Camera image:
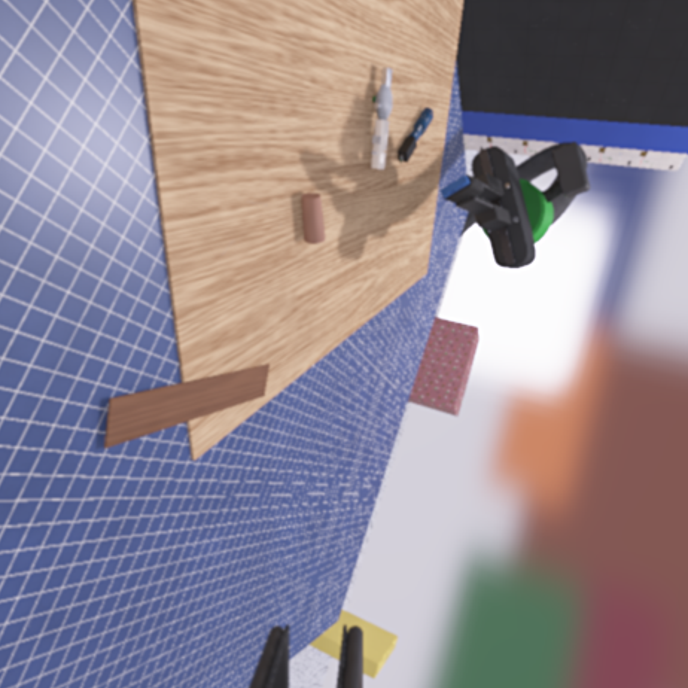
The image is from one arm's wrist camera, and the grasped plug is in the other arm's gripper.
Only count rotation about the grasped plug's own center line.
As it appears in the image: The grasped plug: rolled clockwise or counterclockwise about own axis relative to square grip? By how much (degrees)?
counterclockwise, 7.8 deg
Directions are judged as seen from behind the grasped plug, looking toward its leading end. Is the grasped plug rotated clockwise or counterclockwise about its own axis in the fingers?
clockwise
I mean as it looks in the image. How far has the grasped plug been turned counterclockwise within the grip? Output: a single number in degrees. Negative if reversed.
7.8
